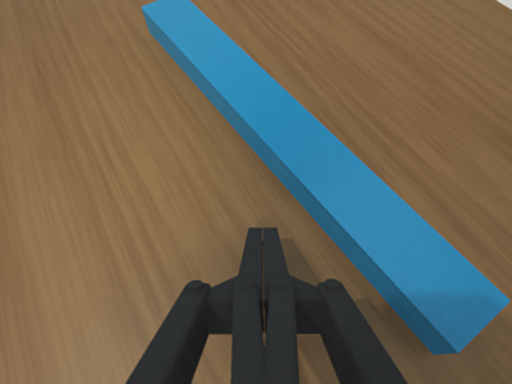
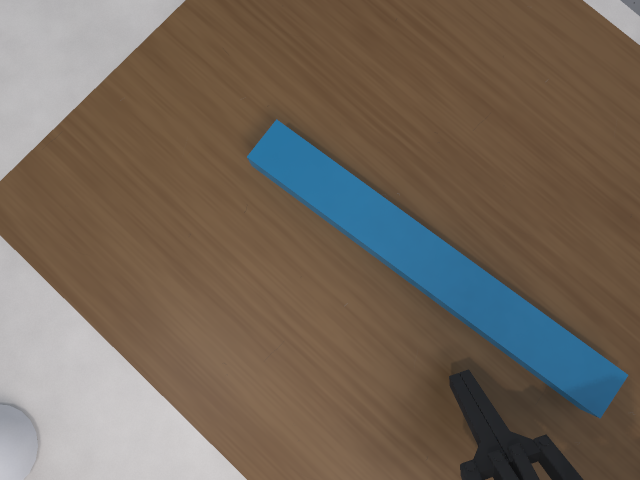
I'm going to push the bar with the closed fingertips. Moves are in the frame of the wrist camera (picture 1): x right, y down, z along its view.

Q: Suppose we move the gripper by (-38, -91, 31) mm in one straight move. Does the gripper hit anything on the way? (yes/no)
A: no
